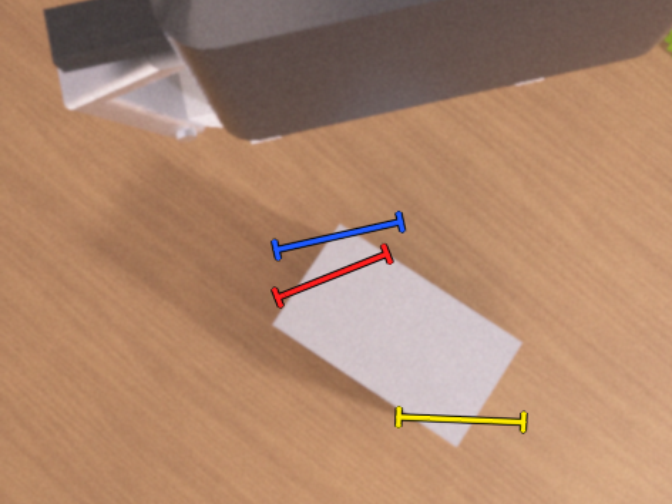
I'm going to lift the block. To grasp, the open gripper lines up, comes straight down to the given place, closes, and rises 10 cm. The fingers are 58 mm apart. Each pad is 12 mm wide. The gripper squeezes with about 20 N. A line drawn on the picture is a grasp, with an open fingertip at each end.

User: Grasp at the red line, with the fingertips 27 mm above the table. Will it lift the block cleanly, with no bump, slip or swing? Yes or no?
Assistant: No
